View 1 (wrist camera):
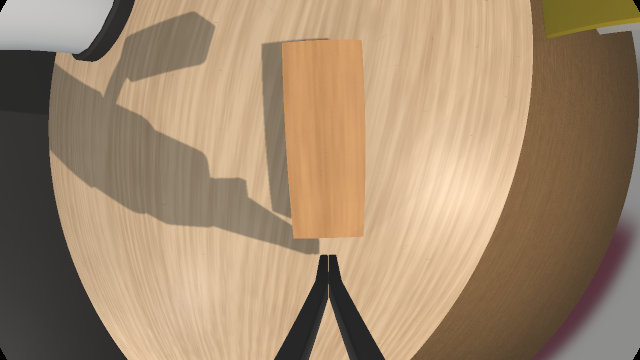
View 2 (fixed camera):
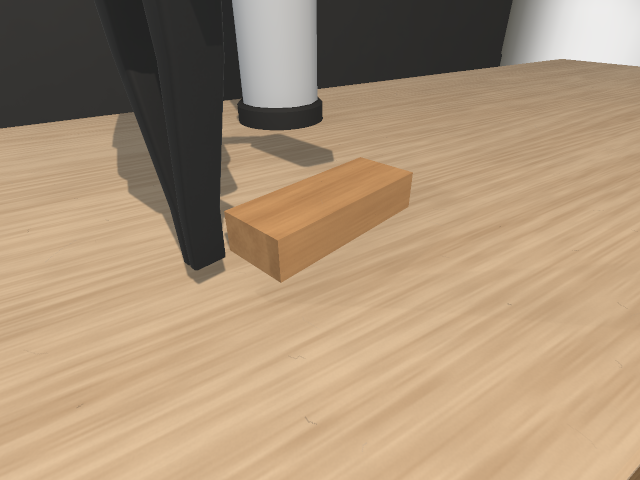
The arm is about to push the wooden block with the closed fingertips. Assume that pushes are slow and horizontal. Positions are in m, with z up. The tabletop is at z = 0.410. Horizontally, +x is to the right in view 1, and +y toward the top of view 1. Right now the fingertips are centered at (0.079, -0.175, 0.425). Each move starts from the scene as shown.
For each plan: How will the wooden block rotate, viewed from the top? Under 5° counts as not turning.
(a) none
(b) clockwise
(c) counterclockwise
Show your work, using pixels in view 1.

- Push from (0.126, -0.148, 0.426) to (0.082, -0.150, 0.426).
Center of mass: (325, 141)
Path: (408, 225) to (334, 229)
Looking along the push, its line passes 0.049 m left of the center of mass.
Pushing on the left turns it clockwise.
Answer: b

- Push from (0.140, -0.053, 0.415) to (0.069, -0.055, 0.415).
Center of mass: (325, 141)
Path: (433, 64) to (311, 59)
Looking along the push, its line passes 0.046 m right of the center of mass.
Pushing on the right turns it counterclockwise.
Answer: c
